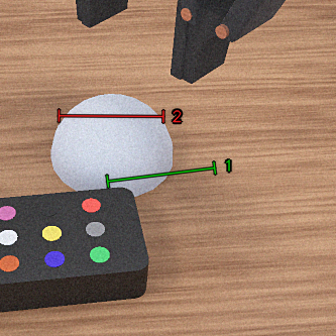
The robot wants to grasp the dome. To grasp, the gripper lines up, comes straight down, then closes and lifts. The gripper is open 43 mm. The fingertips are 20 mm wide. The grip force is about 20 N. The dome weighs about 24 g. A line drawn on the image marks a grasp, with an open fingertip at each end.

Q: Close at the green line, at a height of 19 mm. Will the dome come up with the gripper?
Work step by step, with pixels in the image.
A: Open fingertips: (107, 181) and (214, 167)
Way in: clear.
Between the pads: nothing. They close 5 mm to the side of it.
Answer: No
